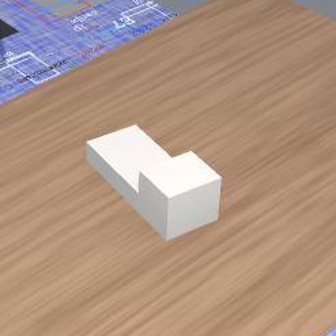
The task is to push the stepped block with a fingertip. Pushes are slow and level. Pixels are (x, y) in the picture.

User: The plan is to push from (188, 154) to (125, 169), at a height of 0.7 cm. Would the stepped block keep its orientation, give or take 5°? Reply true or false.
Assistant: false

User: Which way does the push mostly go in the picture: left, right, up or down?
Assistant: left
